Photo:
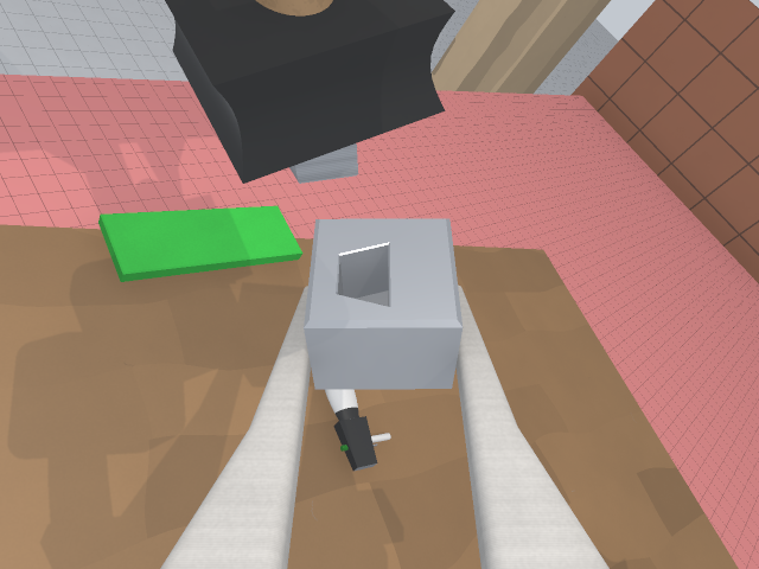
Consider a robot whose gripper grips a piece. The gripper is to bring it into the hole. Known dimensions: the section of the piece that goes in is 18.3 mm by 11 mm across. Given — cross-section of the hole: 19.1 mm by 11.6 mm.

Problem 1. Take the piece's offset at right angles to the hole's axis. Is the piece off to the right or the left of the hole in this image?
The left

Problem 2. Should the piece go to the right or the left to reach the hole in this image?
The right

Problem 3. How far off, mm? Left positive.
8.7 mm

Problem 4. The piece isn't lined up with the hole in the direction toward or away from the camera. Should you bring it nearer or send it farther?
Nearer

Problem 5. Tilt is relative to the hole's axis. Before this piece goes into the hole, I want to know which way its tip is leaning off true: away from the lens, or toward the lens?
Away from the lens

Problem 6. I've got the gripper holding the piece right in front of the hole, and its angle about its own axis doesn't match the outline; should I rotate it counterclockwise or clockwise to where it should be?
Rotate it 27° clockwise.

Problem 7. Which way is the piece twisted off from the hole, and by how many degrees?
Counterclockwise, 27°

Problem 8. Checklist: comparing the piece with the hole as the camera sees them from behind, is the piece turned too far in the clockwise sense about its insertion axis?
No
